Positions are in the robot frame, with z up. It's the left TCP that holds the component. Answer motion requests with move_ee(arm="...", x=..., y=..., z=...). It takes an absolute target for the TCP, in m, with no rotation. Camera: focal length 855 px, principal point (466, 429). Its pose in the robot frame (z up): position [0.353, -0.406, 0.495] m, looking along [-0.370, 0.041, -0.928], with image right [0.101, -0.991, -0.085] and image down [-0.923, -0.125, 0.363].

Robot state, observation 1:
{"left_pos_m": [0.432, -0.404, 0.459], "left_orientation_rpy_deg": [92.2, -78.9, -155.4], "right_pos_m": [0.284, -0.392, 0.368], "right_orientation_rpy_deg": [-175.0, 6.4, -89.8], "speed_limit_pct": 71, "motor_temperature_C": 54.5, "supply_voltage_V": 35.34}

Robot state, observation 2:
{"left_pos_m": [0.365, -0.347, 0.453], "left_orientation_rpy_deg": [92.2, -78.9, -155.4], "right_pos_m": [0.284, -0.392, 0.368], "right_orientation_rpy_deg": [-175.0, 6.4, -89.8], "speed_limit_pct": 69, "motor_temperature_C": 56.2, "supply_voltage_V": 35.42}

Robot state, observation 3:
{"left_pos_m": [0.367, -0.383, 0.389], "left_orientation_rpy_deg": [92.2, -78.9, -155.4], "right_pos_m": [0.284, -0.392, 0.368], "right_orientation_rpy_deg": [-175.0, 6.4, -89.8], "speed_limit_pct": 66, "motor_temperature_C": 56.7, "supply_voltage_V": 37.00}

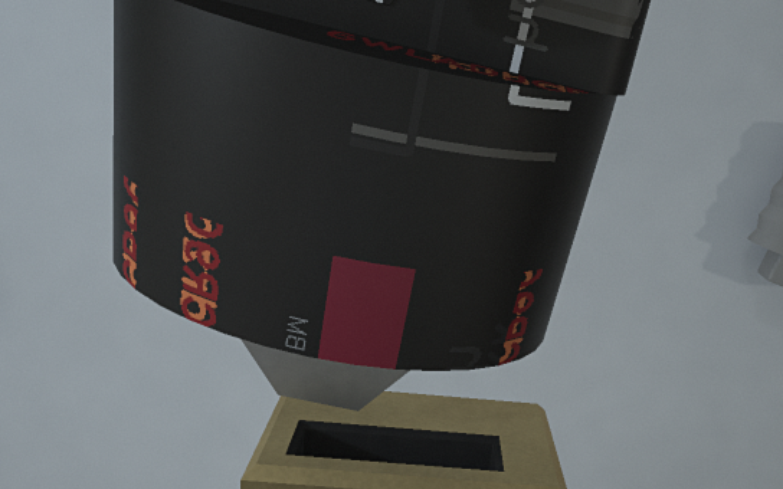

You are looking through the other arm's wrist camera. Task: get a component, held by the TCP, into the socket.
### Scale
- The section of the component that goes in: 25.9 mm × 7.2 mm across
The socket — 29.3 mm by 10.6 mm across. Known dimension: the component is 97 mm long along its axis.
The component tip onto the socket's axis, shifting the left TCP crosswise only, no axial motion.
move_ee(arm="left", x=0.367, y=-0.395, z=0.388)
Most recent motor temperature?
56.7 C
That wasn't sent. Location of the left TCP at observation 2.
[0.365, -0.347, 0.453]
